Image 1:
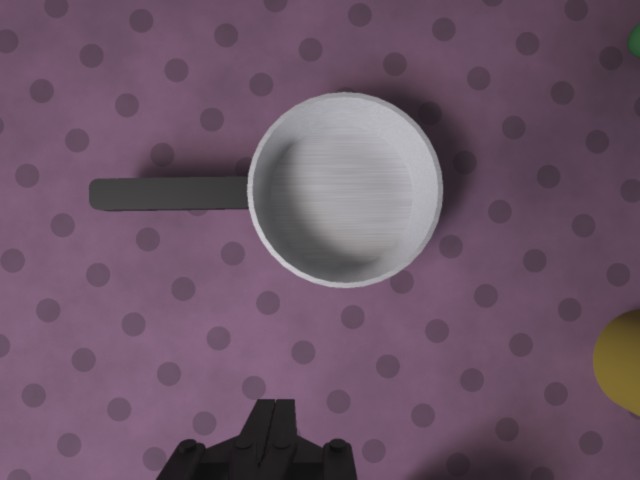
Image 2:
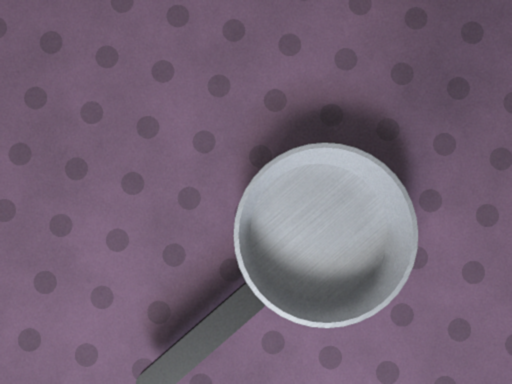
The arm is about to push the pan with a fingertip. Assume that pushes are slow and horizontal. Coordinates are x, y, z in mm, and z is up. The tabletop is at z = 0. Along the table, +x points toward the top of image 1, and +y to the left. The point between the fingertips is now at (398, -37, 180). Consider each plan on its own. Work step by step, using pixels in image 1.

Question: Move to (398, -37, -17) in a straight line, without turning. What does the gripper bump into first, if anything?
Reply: Path of the gripper's tip: (275, 412) to (299, 313)
Height above the table: 180 mm to -17 mm
After 181 mm, a finger hits the table at (306, 323).
Answer: The table

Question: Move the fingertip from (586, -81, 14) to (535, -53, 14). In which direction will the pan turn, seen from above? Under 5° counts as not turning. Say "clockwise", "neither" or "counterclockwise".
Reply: Center of mass: (331, 194)
Path: (354, 74) to (317, 141)
Looking along the push, its line passes 29 mm right of the center of mass.
Pushing on the right turns it counterclockwise.
Answer: counterclockwise

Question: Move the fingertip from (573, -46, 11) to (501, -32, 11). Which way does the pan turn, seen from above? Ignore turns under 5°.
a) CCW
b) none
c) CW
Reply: Center of mass: (331, 194)
Path: (309, 93) to (290, 186)
Looking along the push, its line passes 32 mm right of the center of mass.
Pushing on the right turns it counterclockwise.
Answer: a
